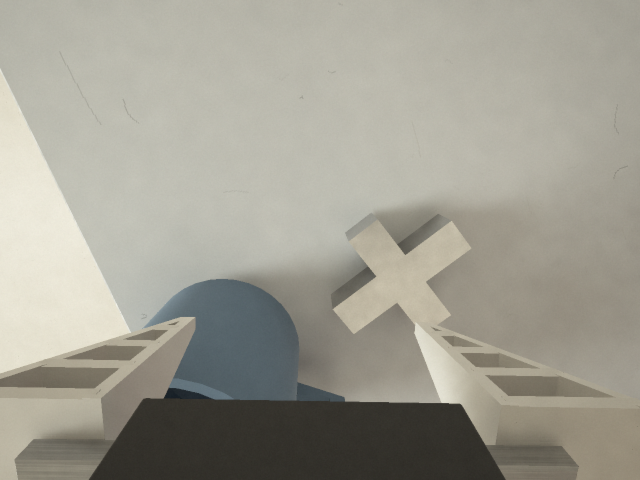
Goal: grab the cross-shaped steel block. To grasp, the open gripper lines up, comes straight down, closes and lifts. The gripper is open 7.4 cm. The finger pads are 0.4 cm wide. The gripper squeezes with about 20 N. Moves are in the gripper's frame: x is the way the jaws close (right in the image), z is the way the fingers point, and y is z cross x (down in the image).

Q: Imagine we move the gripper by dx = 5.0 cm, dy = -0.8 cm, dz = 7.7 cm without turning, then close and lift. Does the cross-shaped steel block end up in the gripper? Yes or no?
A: Yes

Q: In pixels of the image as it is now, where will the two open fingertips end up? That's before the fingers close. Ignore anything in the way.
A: (333, 248) and (473, 252)

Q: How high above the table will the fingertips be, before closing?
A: 1.2 cm

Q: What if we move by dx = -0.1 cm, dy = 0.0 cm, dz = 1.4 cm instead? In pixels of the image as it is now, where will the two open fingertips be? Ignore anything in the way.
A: (202, 306) and (401, 310)

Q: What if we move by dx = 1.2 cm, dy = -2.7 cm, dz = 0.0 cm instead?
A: (229, 244) and (458, 250)

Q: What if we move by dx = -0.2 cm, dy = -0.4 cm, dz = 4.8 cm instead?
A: (220, 269) and (383, 273)
